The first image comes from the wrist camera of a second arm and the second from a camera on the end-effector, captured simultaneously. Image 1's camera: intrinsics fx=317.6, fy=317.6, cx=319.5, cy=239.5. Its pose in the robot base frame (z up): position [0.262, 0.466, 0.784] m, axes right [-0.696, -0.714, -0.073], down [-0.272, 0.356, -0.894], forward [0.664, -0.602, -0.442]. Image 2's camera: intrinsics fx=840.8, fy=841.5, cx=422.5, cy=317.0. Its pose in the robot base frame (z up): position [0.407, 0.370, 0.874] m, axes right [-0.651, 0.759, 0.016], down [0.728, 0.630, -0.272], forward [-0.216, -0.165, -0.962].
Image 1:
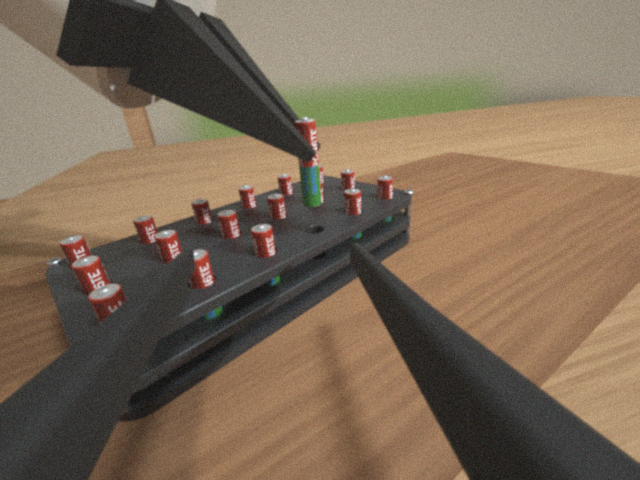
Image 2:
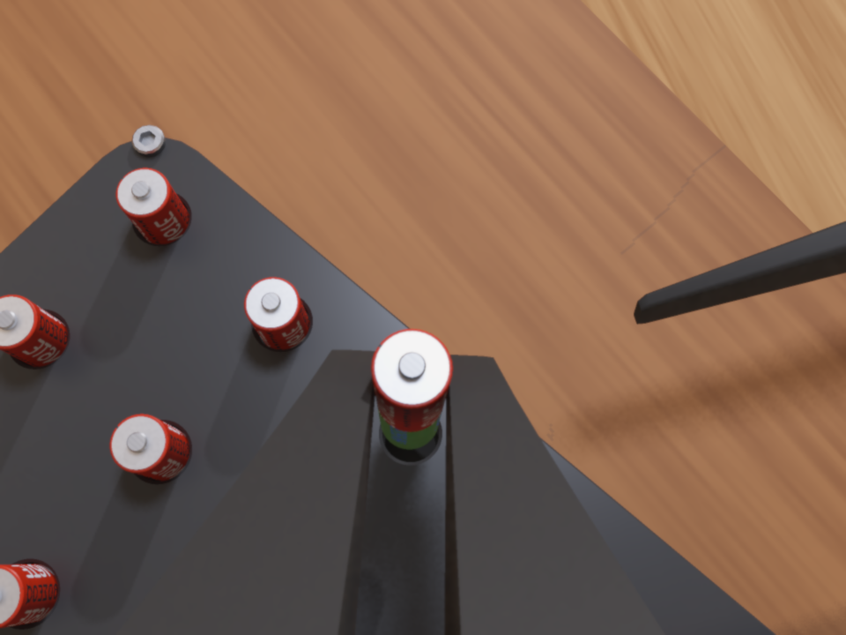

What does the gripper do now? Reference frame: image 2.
It's lined up and straight, so slide it straight in.
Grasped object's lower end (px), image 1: [312, 204]
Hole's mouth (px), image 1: [314, 229]
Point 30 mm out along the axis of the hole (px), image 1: [309, 178]
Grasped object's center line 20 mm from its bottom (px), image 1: [309, 168]
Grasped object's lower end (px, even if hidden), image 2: [409, 420]
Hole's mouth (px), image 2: [410, 433]
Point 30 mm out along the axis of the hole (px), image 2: [410, 407]
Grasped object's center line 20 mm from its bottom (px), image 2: [410, 400]
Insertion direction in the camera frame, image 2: [-0.02, 0.27, 0.96]
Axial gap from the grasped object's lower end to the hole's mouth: 1.54 cm
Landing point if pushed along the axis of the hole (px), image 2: [409, 432]
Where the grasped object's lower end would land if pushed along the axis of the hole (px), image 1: [314, 229]
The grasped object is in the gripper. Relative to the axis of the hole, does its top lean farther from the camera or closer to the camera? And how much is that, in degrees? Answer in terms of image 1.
0.4° closer
